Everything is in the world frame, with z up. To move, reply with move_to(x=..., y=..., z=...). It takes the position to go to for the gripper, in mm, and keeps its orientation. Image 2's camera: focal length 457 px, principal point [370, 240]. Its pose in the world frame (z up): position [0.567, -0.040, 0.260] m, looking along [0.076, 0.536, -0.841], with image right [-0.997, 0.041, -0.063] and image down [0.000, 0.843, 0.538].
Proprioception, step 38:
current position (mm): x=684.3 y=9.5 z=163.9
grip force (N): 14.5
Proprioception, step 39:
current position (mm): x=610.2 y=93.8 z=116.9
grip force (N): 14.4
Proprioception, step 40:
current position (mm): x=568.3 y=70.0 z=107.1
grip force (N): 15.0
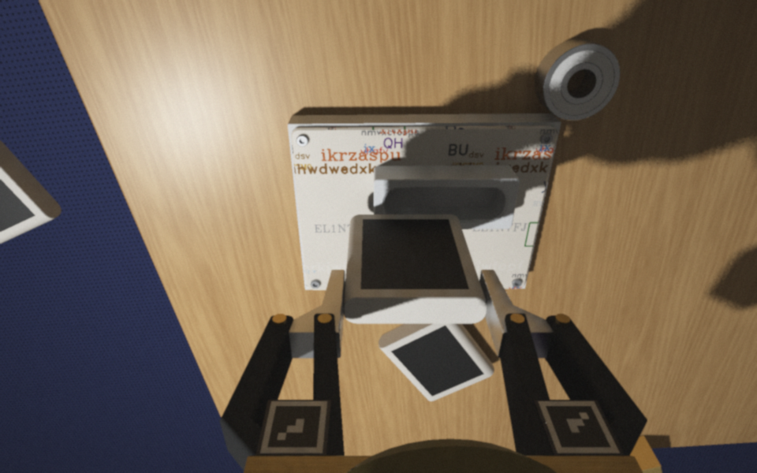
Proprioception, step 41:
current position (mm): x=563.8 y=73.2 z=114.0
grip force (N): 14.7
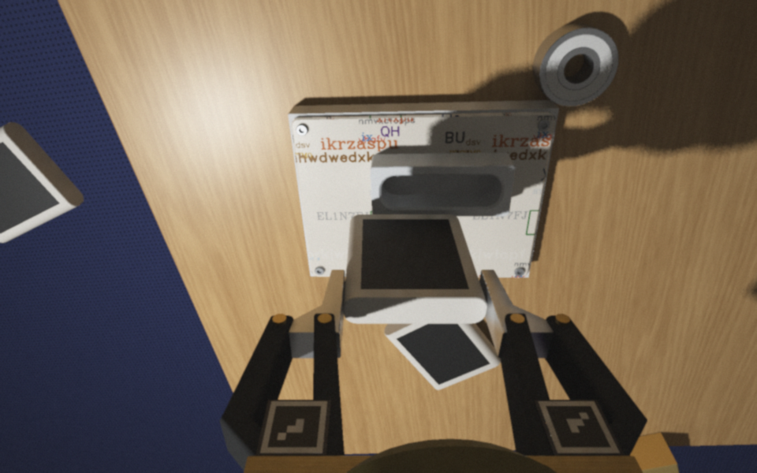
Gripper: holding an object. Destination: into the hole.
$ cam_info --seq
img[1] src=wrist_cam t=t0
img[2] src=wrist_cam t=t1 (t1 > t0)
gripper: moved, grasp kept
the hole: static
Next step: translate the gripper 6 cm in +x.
move_to(x=623.8, y=73.2, z=114.0)
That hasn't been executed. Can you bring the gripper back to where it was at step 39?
move_to(x=610.2, y=93.8, z=116.9)
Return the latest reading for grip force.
14.7 N
